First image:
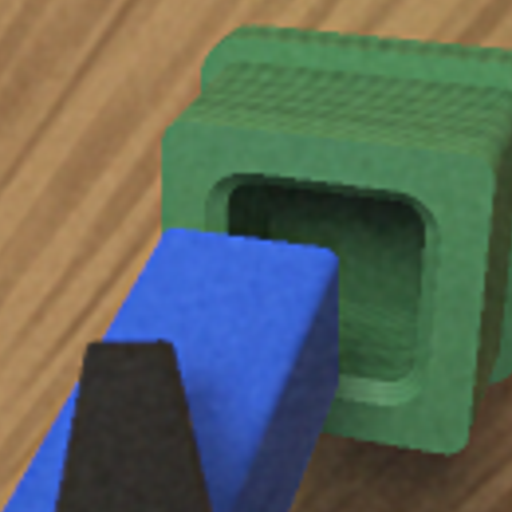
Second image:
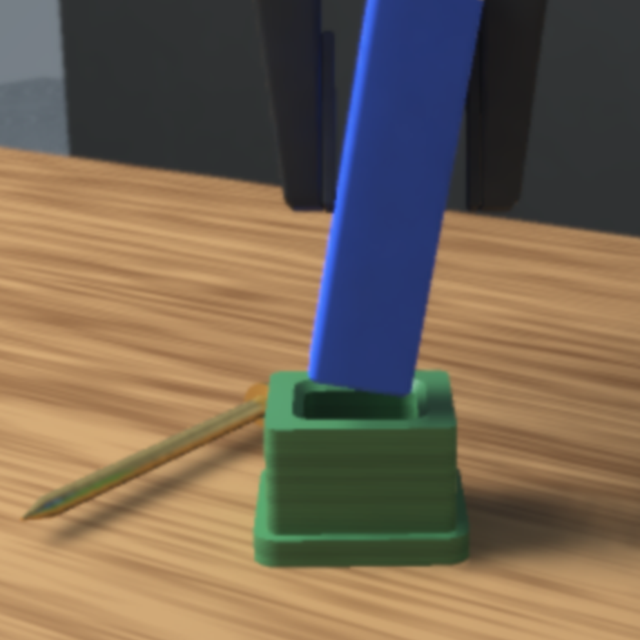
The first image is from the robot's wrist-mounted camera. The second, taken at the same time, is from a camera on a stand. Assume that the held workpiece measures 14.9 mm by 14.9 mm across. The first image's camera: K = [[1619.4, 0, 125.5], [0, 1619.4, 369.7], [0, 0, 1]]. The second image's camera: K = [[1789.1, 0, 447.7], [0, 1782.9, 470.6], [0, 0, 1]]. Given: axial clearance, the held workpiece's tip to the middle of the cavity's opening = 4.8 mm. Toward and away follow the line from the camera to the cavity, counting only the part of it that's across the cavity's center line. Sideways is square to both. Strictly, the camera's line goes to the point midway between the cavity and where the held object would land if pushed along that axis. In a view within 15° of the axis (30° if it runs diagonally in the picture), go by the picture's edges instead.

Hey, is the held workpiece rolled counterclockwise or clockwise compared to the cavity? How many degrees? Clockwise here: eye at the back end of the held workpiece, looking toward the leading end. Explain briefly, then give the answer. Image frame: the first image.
Across its leading end, its midline runs from (177, 295) to (332, 318)
Matched to the cavity, that would run from (177, 295) to (332, 318)
So it's rolled about 0°
=> 0°
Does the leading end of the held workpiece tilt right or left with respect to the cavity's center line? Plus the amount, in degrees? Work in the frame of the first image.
5° left
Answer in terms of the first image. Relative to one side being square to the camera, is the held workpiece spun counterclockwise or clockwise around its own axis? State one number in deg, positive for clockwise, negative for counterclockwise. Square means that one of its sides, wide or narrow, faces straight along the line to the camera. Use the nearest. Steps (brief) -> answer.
Across its leading end, its midline runs from (177, 295) to (332, 318)
Square to the camera, that would run from (181, 272) to (326, 341)
So it's rolled about 22° counterclockwise
=> -22
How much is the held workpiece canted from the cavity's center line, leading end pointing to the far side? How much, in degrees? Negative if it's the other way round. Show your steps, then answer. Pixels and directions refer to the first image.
If it were straight, the held workpiece would be seen about 31° from end-on
It's seen about 40° from end-on
Its back end leans 40 - 31 = 9° to the far side, so its leading end points to the near side
=> -9
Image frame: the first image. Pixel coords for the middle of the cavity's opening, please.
(316, 291)
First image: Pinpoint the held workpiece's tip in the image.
(253, 307)
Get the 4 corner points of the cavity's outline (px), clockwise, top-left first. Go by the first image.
(221, 185), (424, 211), (409, 394), (219, 363)
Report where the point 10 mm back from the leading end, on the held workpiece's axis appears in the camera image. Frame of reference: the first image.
(218, 381)
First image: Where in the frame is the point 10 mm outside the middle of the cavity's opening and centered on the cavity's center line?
(284, 344)
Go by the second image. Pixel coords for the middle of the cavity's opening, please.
(360, 398)
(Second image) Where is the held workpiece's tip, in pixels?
(359, 376)
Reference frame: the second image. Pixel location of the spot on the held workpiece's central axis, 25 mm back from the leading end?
(387, 210)
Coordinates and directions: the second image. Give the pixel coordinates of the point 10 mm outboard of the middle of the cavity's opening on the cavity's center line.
(359, 334)
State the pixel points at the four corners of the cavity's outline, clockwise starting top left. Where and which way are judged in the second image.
(304, 381), (415, 380), (419, 416), (301, 417)
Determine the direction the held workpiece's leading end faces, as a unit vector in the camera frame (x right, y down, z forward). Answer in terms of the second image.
[-0.18, 0.93, 0.33]
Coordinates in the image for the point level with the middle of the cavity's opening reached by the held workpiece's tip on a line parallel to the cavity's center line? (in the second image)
(359, 407)
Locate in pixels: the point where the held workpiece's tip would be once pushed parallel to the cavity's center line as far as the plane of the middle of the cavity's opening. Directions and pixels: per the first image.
(269, 282)
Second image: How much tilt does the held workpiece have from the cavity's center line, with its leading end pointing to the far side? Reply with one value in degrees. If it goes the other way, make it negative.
-1
